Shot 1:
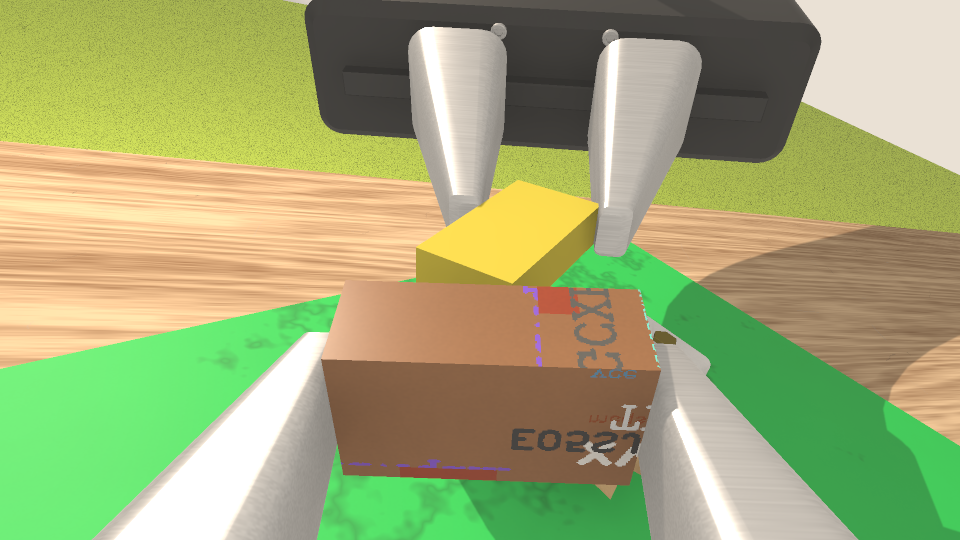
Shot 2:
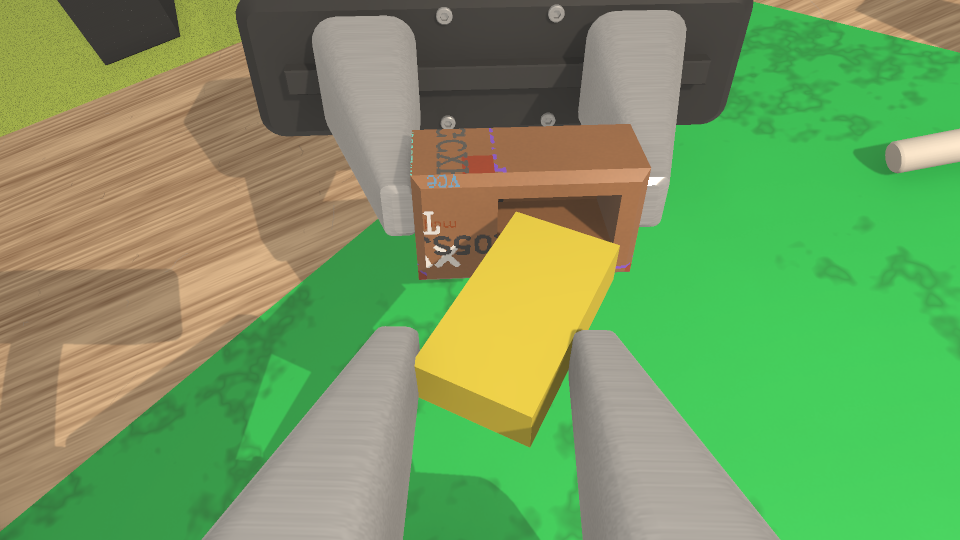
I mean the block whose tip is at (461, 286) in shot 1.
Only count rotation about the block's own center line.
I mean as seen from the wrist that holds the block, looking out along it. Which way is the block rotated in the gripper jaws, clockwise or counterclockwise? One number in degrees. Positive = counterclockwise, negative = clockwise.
1
